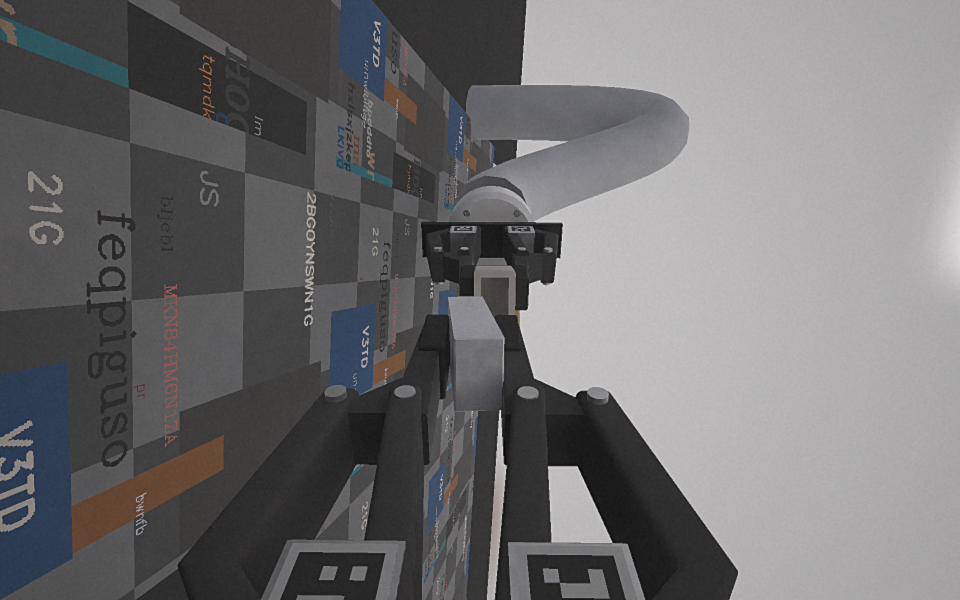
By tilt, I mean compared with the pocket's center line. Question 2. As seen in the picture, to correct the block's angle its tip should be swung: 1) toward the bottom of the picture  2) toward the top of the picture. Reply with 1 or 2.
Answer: 1
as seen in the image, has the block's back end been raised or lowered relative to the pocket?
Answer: it's been lowered.
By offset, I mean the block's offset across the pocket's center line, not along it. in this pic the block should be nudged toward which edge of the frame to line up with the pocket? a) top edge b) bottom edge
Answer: b
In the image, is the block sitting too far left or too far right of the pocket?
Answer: Left
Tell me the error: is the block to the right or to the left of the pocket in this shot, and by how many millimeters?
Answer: To the left, 11.5 millimeters
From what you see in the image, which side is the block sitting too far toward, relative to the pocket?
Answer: The left
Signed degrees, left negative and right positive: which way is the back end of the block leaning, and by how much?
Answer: +6°
